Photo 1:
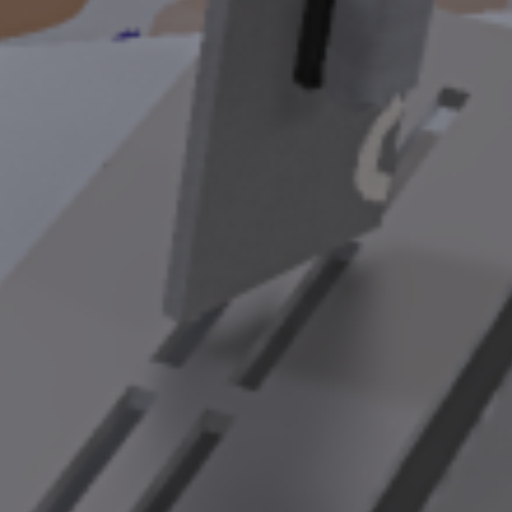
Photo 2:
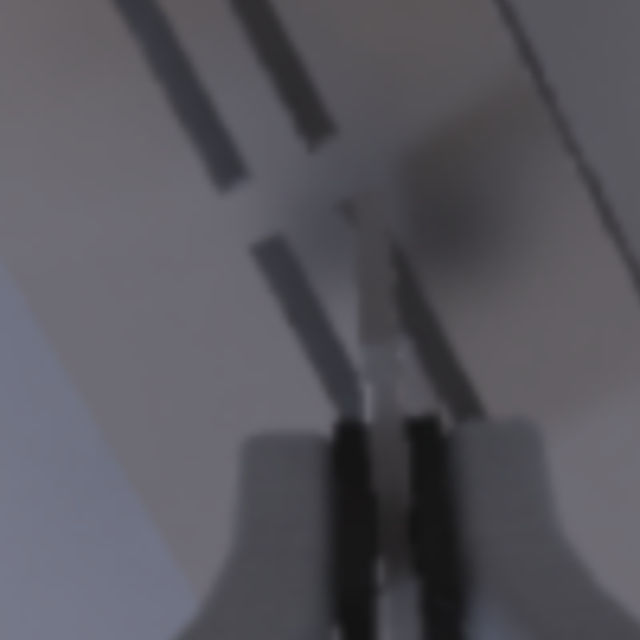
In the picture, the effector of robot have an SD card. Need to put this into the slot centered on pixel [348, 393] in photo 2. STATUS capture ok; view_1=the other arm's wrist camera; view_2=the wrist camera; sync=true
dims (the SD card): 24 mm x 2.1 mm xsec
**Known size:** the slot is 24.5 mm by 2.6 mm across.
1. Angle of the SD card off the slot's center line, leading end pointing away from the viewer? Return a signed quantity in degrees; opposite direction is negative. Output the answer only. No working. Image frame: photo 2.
1

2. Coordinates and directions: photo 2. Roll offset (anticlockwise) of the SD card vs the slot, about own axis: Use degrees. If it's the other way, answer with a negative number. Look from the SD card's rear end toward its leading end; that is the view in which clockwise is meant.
-22

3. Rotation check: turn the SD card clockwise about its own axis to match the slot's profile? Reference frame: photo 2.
no

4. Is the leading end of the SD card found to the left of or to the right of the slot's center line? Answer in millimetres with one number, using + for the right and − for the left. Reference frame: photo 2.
2

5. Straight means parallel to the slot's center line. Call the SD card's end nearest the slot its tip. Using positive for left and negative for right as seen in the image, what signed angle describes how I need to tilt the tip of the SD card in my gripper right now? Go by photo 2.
-2°

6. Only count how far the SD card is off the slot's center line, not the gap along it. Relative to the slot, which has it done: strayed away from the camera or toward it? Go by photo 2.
toward

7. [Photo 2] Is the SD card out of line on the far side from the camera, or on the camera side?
On the camera side, 3 mm.
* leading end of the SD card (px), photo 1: (273, 270)
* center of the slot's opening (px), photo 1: (222, 289)
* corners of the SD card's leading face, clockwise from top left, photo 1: (161, 314), (361, 216), (380, 228), (179, 326)
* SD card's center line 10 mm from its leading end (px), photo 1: (290, 166)
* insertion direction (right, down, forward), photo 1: [-0.03, 0.75, 0.66]
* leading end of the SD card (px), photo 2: (384, 361)
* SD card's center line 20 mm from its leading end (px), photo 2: (391, 467)
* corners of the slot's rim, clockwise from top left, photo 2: (247, 247), (281, 231), (444, 533), (411, 548)
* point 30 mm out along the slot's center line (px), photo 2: (335, 571)
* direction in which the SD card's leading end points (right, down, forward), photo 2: [-0.02, -0.35, 0.94]
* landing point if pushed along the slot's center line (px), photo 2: (384, 351)
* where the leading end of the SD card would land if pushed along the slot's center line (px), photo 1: (270, 292)

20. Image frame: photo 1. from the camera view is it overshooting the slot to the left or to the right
to the right

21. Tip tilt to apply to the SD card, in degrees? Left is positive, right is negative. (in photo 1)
-2°
